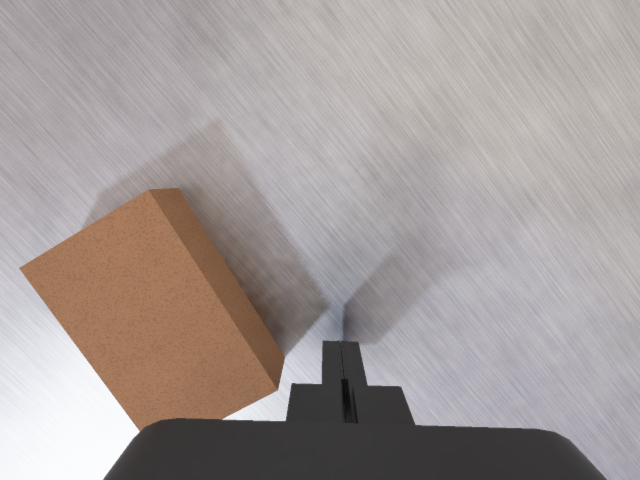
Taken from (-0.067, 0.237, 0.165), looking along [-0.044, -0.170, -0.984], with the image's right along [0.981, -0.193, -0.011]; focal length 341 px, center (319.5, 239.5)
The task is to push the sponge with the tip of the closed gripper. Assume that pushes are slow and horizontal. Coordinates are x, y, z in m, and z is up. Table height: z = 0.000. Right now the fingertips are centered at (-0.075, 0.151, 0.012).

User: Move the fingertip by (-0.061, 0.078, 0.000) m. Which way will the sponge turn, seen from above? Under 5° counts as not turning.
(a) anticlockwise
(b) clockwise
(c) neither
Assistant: a

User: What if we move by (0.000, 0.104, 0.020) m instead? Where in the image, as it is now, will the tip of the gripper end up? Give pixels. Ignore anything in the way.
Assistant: (291, 136)
